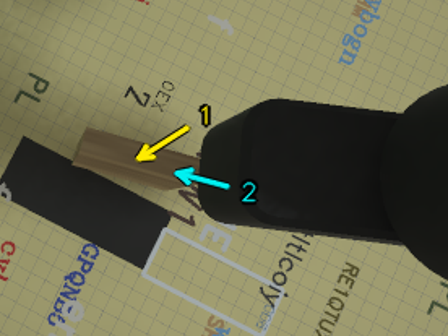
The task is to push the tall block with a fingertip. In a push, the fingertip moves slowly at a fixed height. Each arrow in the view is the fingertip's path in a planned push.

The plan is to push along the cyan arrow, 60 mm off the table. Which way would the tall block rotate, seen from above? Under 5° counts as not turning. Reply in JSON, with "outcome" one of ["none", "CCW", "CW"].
{"outcome": "none"}

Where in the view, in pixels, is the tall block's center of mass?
[130, 162]

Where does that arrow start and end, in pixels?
From [227, 186] to [177, 173]
